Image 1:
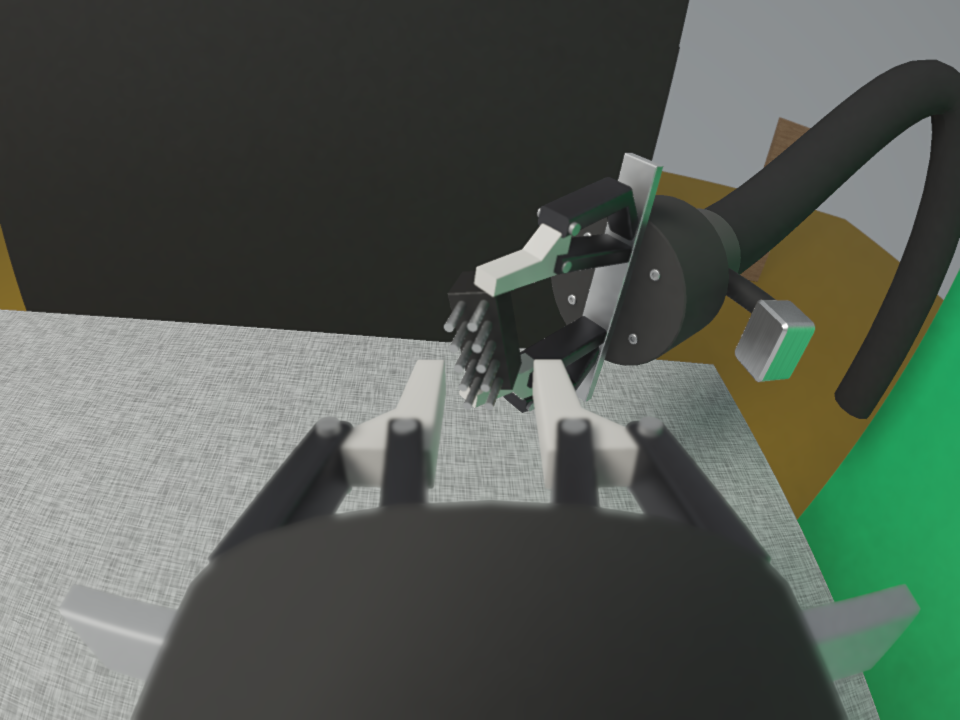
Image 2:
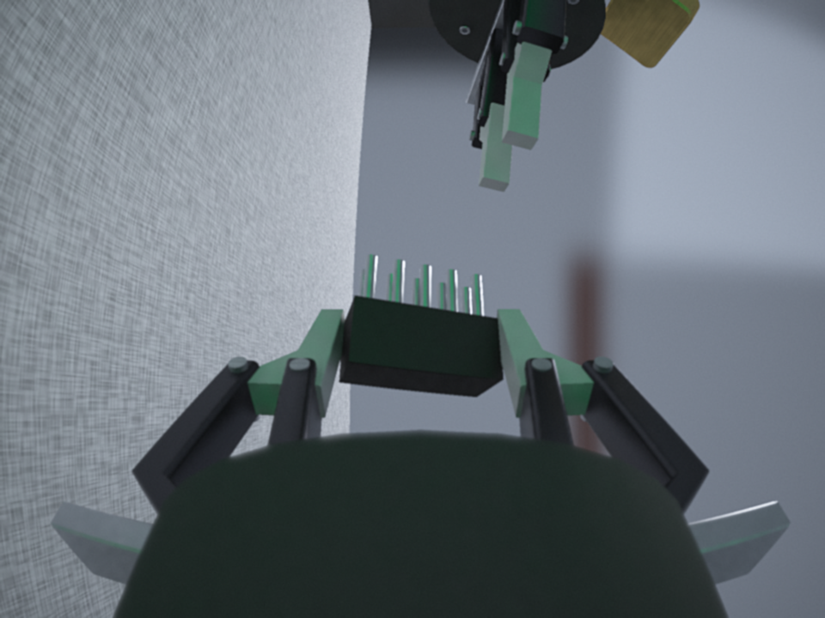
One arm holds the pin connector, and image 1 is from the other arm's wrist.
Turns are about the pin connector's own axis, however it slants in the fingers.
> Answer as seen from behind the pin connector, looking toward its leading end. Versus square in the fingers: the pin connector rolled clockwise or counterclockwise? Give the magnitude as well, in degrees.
18 degrees clockwise
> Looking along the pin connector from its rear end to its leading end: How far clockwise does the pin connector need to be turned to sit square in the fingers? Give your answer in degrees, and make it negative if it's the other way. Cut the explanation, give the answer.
-18
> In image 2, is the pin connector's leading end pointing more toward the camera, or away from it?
away
